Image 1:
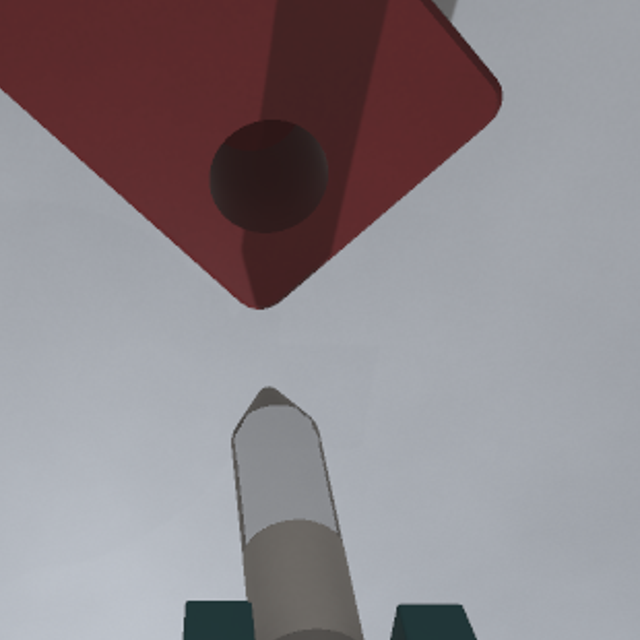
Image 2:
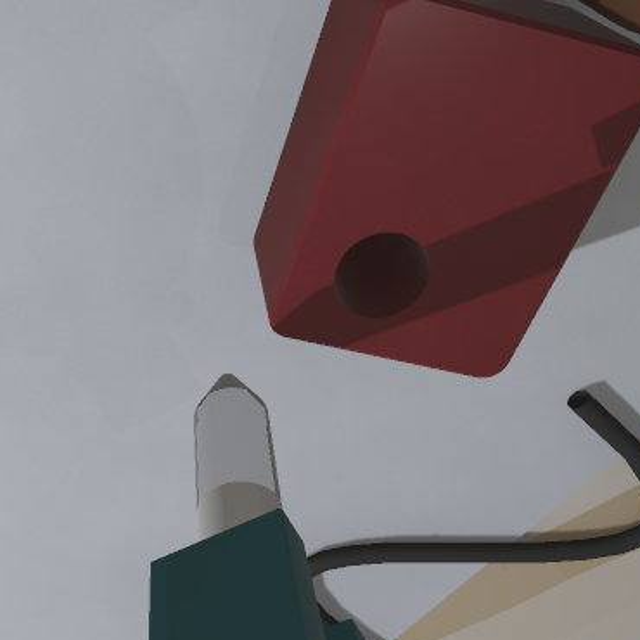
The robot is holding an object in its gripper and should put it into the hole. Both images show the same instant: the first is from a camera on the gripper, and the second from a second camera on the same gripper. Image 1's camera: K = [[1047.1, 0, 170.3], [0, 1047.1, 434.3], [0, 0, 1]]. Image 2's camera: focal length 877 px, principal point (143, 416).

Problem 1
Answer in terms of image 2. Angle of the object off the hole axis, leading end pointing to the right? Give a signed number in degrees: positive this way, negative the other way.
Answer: 1
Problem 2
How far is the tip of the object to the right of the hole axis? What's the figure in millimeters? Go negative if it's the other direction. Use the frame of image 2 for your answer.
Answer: -31.4
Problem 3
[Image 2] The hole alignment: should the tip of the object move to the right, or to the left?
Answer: right
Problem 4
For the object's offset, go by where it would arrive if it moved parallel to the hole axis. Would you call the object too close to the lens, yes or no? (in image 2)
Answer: No
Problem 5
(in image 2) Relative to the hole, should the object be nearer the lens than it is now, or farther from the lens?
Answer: Nearer
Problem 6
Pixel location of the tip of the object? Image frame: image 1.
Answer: (268, 395)
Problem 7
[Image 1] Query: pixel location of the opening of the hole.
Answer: (268, 178)
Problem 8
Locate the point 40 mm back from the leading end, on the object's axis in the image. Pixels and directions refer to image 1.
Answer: (297, 579)
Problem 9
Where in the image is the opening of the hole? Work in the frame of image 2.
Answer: (381, 276)
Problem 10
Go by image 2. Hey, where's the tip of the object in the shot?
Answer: (227, 380)
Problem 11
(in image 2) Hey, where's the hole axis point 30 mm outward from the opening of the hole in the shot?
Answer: (422, 365)
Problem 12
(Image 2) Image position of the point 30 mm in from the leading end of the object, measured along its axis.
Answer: (237, 487)
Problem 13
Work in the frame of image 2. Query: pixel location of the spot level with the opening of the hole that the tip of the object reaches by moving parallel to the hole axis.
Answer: (225, 360)
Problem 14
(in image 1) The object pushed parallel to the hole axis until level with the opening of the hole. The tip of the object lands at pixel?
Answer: (264, 370)
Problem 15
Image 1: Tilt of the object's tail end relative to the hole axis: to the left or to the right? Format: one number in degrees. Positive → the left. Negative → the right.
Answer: 0
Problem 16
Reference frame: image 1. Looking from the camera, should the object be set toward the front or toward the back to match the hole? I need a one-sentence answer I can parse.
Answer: It should be set toward the front.
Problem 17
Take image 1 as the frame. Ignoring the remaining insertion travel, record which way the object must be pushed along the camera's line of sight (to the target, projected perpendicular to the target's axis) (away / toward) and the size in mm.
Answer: Toward, 32.0 mm
